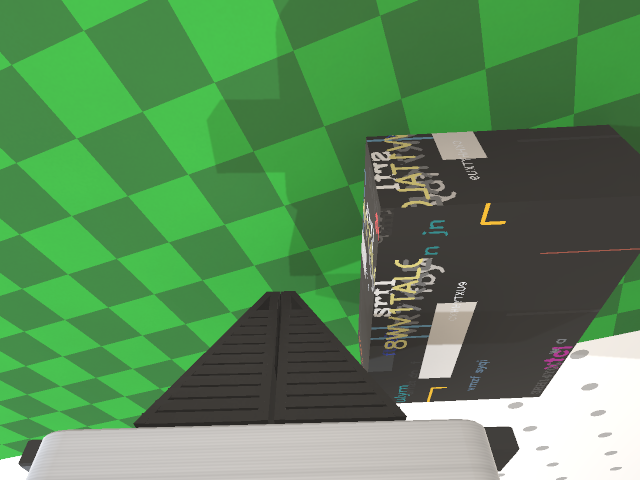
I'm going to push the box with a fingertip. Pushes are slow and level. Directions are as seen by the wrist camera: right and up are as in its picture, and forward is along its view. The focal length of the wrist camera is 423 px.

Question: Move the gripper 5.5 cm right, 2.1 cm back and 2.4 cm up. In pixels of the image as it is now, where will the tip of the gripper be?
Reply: (470, 229)

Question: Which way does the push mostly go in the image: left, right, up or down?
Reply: right

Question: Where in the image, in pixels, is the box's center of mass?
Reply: (466, 288)

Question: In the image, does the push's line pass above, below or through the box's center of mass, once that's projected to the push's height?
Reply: Above it

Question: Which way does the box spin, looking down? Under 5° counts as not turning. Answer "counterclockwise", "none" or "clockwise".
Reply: clockwise
